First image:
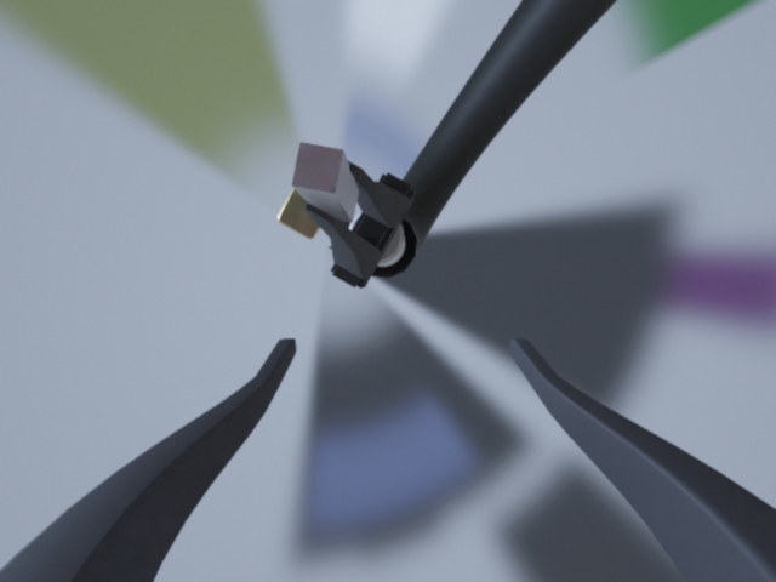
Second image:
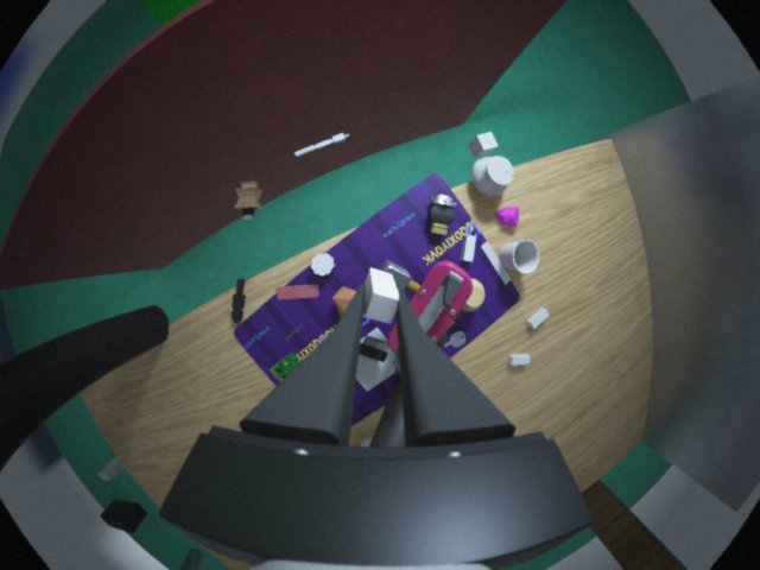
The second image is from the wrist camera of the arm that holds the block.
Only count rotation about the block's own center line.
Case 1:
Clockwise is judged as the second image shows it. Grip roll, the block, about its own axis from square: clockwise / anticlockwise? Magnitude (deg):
Clockwise, 19°

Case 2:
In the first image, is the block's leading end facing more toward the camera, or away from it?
Toward

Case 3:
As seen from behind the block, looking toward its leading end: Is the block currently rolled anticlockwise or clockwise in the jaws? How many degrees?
Clockwise, 19°

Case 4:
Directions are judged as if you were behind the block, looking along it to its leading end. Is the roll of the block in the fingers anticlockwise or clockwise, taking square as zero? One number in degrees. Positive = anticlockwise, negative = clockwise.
-19
